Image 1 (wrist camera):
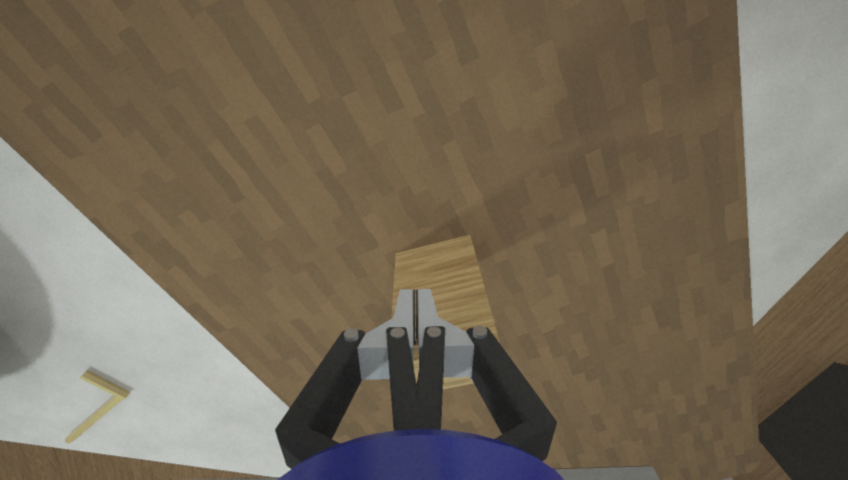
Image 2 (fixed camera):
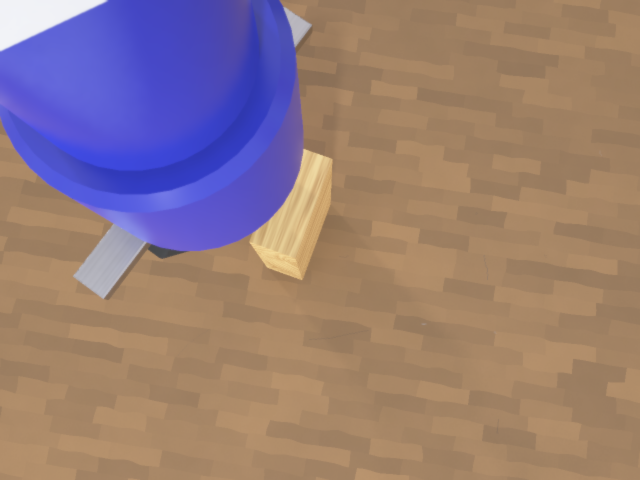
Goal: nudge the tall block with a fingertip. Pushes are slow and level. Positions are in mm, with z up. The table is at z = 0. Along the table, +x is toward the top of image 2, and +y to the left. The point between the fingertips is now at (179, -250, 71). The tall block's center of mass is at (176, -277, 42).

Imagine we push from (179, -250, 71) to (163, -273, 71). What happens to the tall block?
It starts to tip over.
